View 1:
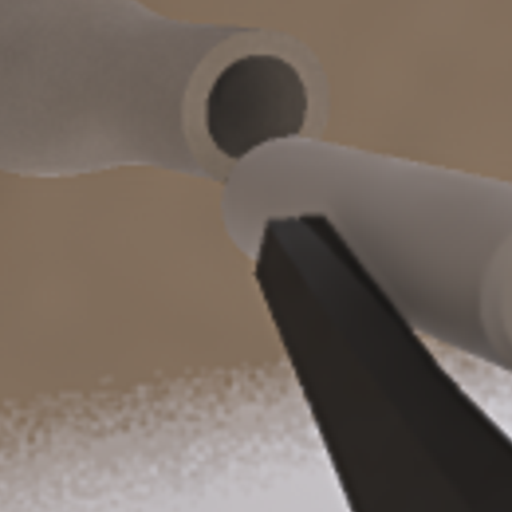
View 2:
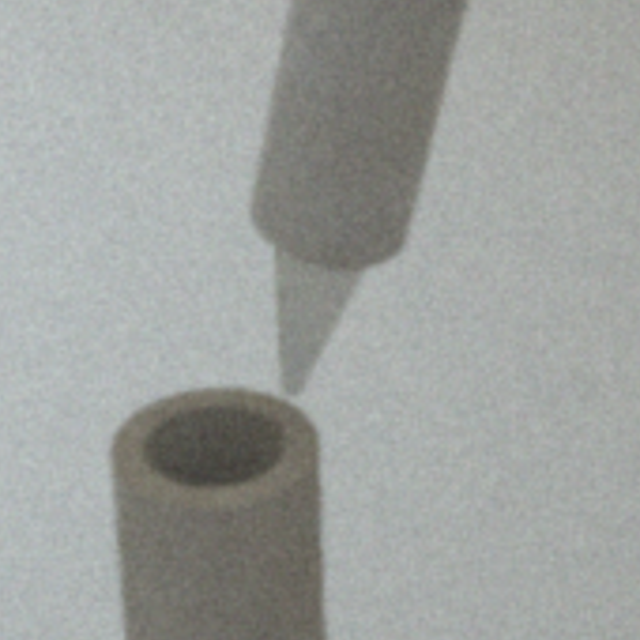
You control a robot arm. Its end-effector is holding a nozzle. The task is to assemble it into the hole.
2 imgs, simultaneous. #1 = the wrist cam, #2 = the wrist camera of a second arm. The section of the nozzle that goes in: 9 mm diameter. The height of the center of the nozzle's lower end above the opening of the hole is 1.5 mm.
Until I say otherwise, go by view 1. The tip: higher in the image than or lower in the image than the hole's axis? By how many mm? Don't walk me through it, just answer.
Lower, 8.7 mm
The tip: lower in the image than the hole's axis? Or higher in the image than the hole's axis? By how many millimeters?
Lower, 8.7 mm
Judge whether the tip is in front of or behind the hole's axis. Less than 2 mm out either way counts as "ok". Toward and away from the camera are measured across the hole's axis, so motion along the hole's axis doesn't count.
ok
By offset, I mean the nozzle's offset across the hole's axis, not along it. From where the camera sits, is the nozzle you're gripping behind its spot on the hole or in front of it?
In front
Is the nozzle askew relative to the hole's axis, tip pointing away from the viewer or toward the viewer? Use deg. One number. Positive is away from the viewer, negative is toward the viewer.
13.7
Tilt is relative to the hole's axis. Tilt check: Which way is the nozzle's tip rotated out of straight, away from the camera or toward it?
The tip is rotated 13.7° away from the camera.
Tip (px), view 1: (231, 183)
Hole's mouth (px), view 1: (256, 108)
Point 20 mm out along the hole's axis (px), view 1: (366, 126)
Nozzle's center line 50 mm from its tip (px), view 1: (416, 243)
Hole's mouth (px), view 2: (215, 445)
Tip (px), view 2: (290, 389)
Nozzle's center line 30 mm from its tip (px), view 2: (354, 105)
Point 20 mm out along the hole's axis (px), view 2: (204, 238)
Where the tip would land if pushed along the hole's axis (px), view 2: (290, 403)
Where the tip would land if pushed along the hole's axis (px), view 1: (224, 181)
